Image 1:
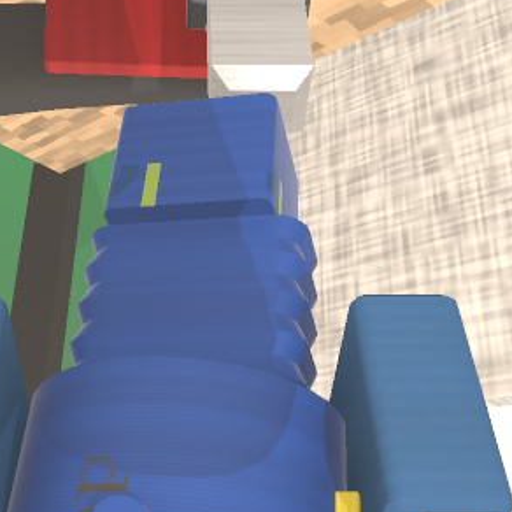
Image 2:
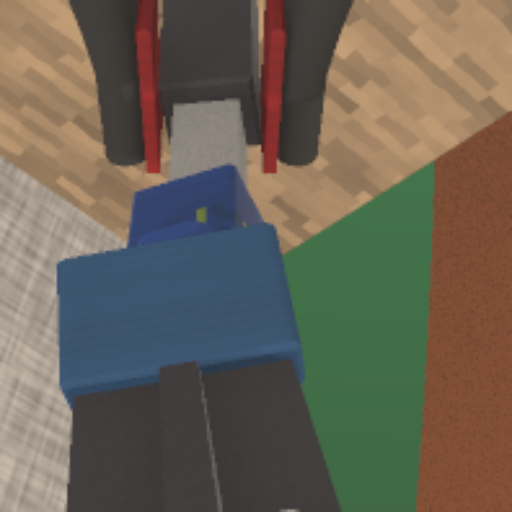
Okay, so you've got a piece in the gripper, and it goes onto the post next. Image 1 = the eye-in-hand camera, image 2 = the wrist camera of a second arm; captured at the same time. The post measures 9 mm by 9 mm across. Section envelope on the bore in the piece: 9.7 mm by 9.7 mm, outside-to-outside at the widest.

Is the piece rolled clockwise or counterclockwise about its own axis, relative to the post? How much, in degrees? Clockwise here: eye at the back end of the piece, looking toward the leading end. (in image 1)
15° counterclockwise
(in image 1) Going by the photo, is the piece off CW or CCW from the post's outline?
It's off 15° CCW.
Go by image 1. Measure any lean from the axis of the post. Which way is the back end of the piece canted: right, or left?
It's canted left.
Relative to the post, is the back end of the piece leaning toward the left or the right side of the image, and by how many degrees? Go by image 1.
Toward the left side, 6 degrees
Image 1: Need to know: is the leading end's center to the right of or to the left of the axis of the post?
left
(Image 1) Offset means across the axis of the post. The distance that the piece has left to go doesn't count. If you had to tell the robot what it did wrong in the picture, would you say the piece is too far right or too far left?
I'd say it's too far left.
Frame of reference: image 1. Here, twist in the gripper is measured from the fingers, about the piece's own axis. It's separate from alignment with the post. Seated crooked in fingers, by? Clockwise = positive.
-15°
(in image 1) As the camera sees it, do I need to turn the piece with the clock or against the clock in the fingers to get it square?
with
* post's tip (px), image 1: (260, 112)
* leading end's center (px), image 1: (214, 147)
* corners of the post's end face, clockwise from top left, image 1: (229, 90), (295, 90), (289, 133), (226, 133)
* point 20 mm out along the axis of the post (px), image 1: (275, 308)
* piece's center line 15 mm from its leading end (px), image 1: (199, 297)
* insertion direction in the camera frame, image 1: [0.00, -0.77, 0.64]
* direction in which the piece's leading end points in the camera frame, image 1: [0.10, -0.76, 0.64]
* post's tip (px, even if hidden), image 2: (208, 213)
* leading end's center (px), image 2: (203, 215)
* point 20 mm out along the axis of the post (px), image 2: (206, 343)
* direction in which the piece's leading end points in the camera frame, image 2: [0.03, -0.65, 0.76]
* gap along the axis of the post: 4.1 mm
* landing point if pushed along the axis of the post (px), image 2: (203, 190)
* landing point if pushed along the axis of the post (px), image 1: (213, 112)
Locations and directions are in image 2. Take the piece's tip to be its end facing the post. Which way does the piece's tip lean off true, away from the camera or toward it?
Away
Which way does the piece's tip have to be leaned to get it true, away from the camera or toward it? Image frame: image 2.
Toward
